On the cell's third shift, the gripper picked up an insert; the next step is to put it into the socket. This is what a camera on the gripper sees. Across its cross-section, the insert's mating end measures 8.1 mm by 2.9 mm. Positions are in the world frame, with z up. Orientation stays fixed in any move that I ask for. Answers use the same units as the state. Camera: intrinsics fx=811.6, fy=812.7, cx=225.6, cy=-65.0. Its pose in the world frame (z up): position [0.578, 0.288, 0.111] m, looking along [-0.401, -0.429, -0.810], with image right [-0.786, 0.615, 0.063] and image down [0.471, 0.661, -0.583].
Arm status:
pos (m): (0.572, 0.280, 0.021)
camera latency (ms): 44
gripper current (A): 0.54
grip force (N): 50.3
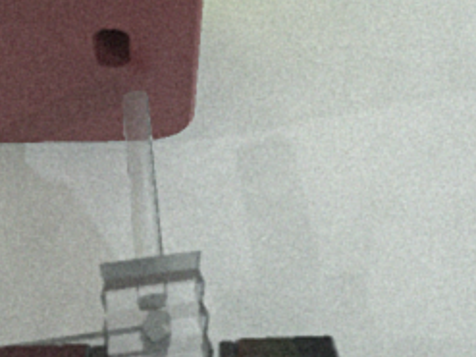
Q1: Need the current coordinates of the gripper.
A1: (0.572, 0.280, 0.021)
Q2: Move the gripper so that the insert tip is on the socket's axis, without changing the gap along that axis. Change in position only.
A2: (0.002, -0.001, 0.008)
